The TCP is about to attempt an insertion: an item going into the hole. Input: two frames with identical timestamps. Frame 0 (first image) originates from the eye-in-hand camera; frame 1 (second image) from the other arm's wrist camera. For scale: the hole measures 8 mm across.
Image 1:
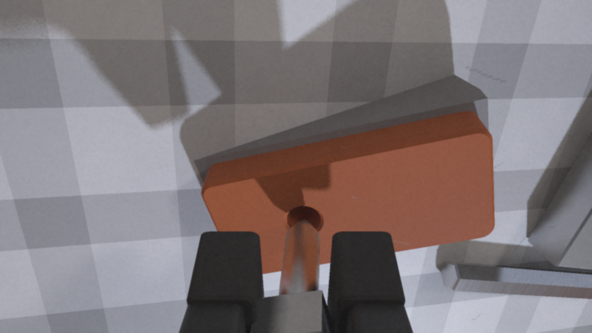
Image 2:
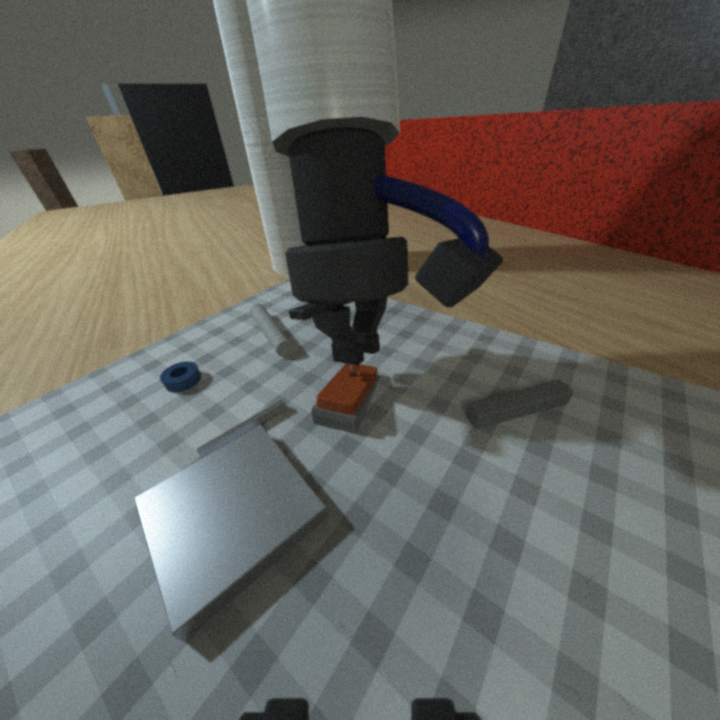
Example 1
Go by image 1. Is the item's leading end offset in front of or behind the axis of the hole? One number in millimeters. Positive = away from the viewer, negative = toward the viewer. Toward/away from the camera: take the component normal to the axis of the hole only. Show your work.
Image 1: tip at (303, 224), hole at (303, 221)
Image 2: tip at (354, 373), hole at (354, 374)
Let g be the gap along the axis, d the offset away from image 1's camera, and s the offset to the right in image 1
s ≈ 0.0 mm
In image 1 it looks 0.7 mm out along the axis: 0.63 g + 0.78 d = 0.7
In image 2 it looks 0.1 mm across the axis (right is positive): -0.83 d - 0.56 s = 0.1
Solving: g = 1.3 mm, d = -0.1 mm
Answer: -0.1
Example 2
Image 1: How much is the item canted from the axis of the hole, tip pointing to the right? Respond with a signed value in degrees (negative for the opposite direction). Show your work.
Tip at (303, 224)
20 mm back along its center line: (298, 293)
If it were straight, that would be at (302, 292)
The difference has a component of 3.9 px to the left
At about 5.28 px/mm, that's 3.9 / 5.28 = 0.7 mm
Its back end leans asin(0.7 / 20) = 2° that way, so its tip points to the right
Answer: 2
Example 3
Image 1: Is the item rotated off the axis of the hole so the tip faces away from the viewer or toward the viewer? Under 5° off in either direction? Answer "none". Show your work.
If it were straight, the item would be seen about 40° from end-on
It's seen about 40° from end-on
Its back end leans 40 - 40 = 0°
Answer: none
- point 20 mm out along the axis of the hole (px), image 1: (302, 287)
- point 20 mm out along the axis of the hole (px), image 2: (355, 352)
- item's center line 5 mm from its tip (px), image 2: (354, 367)
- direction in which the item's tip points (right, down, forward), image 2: [-0.04, 0.92, 0.39]
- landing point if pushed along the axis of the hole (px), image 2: (354, 374)
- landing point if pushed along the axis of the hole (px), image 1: (303, 220)
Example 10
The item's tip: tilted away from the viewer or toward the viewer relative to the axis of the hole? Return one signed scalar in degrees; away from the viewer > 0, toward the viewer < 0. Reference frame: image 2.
-2
